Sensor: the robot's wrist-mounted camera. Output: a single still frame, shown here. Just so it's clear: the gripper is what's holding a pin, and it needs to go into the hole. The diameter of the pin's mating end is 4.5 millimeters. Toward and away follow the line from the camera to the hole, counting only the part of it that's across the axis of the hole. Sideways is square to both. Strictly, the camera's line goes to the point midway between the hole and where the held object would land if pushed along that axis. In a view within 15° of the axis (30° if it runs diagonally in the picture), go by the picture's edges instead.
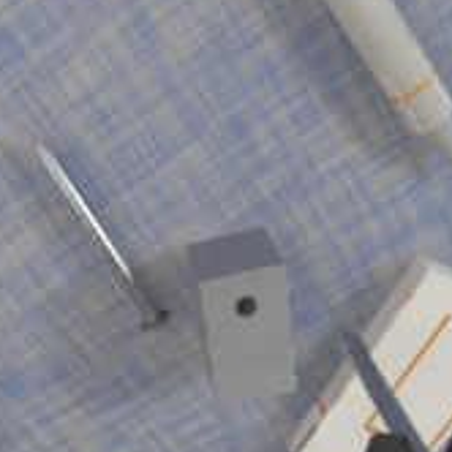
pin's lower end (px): (343, 329)
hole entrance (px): (246, 306)
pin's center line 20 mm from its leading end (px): (369, 373)
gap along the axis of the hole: 42.8 mm
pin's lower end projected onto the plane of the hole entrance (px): (299, 254)

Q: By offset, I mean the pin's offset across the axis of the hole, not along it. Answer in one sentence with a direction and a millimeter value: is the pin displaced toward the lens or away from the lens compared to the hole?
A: It is displaced 6.9 mm toward the lens.

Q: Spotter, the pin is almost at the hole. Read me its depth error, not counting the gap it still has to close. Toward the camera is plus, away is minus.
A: +6.9 mm
